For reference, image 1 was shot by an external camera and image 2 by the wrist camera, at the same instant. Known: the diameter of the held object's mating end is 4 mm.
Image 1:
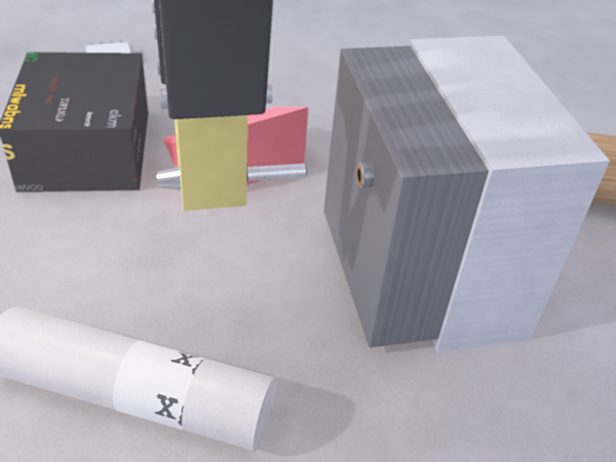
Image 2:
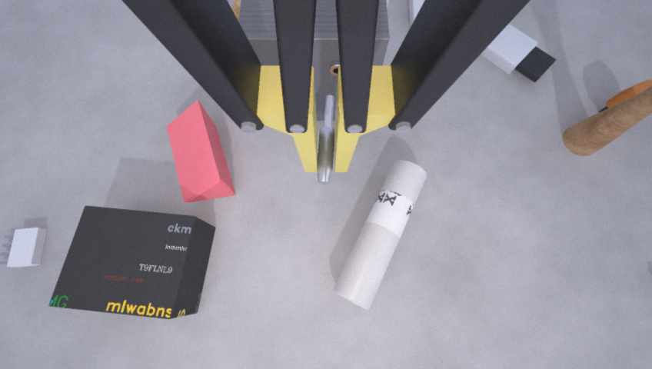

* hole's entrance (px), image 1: [359, 175]
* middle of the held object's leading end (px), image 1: [306, 170]
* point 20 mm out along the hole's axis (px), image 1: [293, 180]
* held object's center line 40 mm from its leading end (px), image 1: [170, 179]
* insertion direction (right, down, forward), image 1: [0.98, -0.09, 0.19]
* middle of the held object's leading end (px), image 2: [330, 96]
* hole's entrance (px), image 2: [337, 70]
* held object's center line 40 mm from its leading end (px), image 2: [324, 175]
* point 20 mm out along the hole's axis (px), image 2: [337, 105]
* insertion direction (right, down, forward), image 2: [0.00, -0.95, 0.32]
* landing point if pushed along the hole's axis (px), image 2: [329, 70]
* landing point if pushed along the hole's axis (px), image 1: [356, 166]

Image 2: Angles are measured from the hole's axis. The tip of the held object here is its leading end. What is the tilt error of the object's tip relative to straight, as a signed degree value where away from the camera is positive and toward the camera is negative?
-3°

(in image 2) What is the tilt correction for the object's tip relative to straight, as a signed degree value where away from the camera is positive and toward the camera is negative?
+3°

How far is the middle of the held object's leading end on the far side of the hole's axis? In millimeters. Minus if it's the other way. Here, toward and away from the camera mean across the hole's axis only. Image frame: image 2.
-0.6

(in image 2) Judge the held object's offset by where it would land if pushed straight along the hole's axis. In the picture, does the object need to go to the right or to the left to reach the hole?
It needs to go to the right.
